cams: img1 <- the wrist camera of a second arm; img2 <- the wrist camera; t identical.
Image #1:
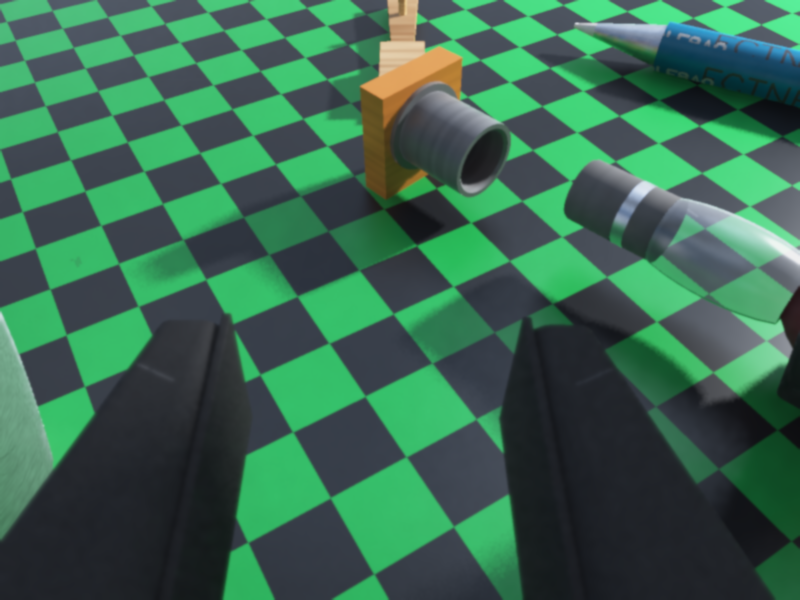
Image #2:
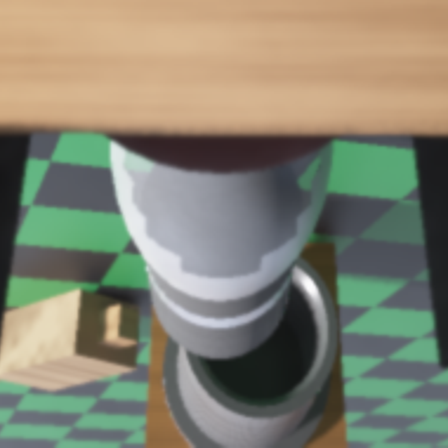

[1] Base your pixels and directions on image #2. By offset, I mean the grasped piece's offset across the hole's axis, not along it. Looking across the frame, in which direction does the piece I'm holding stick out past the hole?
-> To the left.
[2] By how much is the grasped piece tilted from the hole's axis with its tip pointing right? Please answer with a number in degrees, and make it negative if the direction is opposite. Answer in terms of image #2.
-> 3
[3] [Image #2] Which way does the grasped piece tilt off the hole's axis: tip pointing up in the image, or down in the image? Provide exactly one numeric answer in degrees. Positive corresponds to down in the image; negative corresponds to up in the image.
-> 0
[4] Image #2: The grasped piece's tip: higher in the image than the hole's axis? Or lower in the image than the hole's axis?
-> Lower
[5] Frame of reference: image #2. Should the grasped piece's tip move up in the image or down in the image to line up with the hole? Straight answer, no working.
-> Up
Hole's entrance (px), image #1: [484, 161]
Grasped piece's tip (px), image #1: [581, 188]
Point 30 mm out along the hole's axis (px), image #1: [585, 219]
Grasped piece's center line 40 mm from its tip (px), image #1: [749, 272]
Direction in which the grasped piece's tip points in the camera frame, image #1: [-0.73, -0.50, 0.47]
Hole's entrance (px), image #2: [260, 326]
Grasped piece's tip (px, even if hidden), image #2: [220, 280]
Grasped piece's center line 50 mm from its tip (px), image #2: [223, 64]
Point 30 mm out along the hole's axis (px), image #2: [287, 246]
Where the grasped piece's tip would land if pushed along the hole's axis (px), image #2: [208, 339]
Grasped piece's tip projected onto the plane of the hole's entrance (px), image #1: [503, 144]
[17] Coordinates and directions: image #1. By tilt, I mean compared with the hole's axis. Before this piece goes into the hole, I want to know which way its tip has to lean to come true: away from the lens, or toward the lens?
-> Away from the lens
